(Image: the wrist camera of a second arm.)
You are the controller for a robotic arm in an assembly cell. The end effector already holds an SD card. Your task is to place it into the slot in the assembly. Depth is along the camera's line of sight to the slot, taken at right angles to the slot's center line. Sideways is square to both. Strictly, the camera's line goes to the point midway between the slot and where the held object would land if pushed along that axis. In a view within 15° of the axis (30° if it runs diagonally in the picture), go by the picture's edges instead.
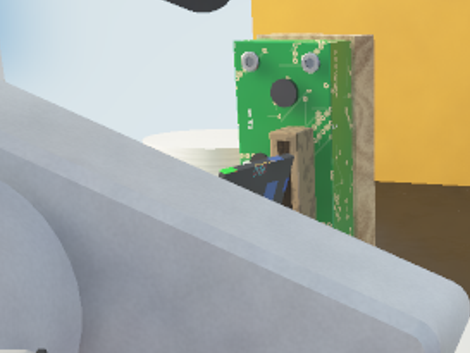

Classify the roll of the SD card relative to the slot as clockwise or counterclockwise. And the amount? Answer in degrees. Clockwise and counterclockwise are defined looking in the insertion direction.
20° clockwise

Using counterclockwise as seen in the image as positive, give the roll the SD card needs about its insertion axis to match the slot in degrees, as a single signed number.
20

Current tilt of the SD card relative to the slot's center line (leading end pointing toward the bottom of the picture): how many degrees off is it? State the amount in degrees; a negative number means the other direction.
5

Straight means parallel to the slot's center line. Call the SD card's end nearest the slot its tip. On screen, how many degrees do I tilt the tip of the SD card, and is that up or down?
5°, up

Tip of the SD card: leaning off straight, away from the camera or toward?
Toward

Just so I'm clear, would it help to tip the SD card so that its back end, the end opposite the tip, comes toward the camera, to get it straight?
Yes

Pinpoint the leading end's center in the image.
[280, 194]

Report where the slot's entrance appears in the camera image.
[285, 187]

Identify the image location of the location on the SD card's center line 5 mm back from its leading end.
[271, 197]

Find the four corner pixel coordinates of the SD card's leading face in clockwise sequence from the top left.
[288, 152], [295, 156], [273, 234], [267, 231]

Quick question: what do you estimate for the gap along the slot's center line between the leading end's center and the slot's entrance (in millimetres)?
4.9

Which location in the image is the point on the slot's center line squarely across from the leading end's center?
[279, 190]

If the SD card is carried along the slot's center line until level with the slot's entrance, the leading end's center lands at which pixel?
[286, 191]
